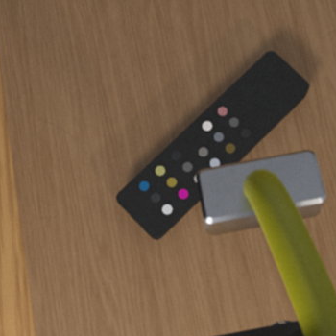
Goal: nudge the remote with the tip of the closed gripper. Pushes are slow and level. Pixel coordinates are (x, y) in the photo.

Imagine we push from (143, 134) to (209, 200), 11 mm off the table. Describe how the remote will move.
It slides, and turns counterclockwise by about 35° (seen from above).
